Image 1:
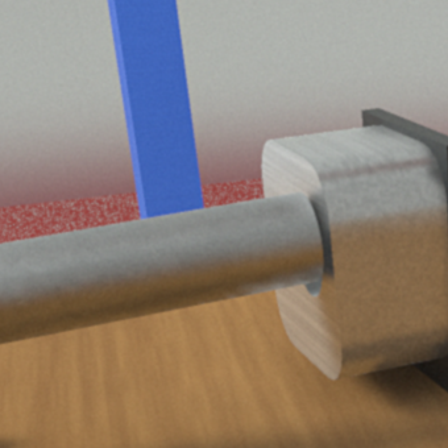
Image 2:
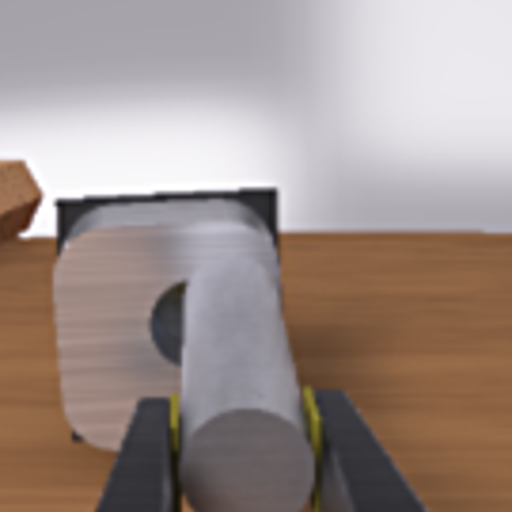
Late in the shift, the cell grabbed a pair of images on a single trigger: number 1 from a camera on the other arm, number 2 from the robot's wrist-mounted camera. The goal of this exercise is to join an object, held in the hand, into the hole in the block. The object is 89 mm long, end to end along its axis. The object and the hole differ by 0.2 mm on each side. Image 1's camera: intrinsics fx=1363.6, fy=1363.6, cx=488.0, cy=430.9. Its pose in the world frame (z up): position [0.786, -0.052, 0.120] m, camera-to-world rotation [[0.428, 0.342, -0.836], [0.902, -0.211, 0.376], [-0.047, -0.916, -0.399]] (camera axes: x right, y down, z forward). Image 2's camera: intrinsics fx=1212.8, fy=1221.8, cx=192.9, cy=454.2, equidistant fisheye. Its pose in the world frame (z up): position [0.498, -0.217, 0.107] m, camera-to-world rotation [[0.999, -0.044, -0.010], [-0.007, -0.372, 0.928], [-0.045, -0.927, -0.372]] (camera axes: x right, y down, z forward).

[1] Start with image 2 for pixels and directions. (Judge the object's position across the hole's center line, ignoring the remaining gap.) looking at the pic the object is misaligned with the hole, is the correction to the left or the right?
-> to the left
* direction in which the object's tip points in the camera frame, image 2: [0.00, -0.39, 0.92]
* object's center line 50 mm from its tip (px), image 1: (76, 280)
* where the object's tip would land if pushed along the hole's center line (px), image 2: (230, 298)
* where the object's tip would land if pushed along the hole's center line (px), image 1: (315, 235)
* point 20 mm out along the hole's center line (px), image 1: (220, 267)
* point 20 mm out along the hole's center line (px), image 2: (197, 352)
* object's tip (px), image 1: (308, 237)
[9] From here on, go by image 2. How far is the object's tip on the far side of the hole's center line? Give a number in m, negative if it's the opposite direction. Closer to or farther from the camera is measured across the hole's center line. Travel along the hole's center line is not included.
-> -0.0053
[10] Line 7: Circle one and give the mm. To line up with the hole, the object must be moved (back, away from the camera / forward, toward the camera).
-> Back, away from the camera, 5.3 mm
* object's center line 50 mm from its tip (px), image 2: (238, 379)
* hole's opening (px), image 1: (306, 252)
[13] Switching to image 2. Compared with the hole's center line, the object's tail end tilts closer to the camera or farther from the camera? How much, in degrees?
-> farther, 1.3 degrees
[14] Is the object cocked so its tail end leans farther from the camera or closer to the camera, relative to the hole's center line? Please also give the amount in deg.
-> farther, 1.3 degrees
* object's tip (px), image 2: (231, 300)
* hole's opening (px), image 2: (196, 324)
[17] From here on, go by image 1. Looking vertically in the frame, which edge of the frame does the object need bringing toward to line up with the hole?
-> The bottom edge
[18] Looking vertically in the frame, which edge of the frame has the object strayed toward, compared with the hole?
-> The top edge
